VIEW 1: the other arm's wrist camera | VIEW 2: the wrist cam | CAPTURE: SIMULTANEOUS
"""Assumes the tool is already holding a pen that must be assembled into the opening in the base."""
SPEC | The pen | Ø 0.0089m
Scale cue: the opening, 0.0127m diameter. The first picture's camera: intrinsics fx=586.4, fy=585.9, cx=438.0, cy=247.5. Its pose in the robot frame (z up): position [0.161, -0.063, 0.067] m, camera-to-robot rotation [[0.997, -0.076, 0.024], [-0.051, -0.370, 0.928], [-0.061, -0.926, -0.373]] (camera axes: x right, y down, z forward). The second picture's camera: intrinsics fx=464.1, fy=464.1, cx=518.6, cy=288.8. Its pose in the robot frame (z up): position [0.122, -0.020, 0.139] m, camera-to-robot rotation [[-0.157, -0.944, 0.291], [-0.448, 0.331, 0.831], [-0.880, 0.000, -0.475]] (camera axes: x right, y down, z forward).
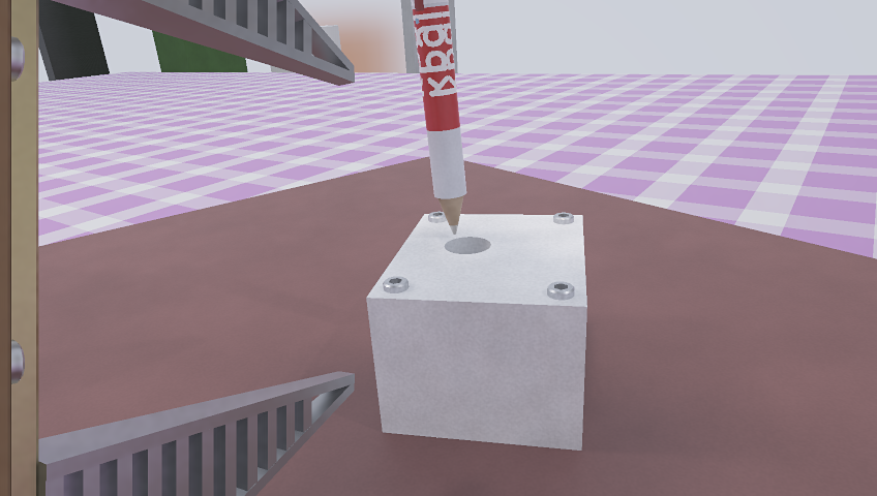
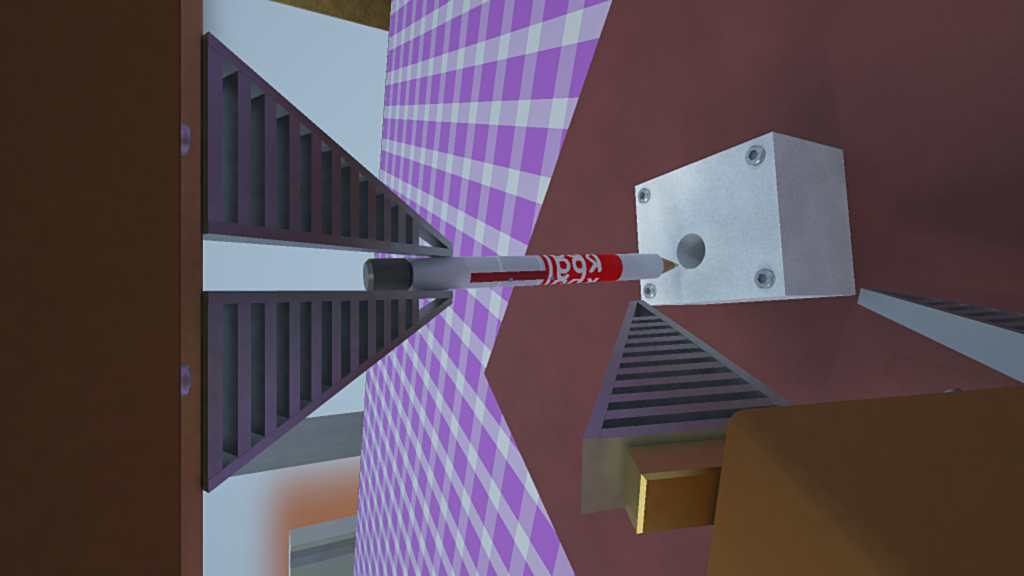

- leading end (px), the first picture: (454, 233)
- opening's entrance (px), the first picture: (467, 245)
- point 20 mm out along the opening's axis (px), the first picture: (464, 173)
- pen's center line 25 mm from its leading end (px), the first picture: (445, 145)
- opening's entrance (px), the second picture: (690, 251)
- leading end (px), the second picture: (677, 265)
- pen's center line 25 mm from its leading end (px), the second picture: (624, 267)
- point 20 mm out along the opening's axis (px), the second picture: (648, 248)
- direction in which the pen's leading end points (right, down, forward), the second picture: [0.88, -0.05, 0.48]
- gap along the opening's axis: 1 mm
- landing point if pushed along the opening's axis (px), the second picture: (680, 265)
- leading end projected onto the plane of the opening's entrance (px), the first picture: (455, 238)
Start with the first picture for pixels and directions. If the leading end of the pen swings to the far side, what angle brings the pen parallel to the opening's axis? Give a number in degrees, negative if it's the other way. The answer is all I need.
1
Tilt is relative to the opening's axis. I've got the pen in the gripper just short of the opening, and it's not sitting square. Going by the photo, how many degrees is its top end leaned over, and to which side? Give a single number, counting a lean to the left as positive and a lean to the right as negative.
3°
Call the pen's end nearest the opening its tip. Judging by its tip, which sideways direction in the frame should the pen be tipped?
Left
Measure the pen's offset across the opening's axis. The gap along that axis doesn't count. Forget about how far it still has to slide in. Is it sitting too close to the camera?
No
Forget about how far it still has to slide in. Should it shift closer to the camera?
Yes
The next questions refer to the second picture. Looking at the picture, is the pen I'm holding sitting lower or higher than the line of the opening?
lower
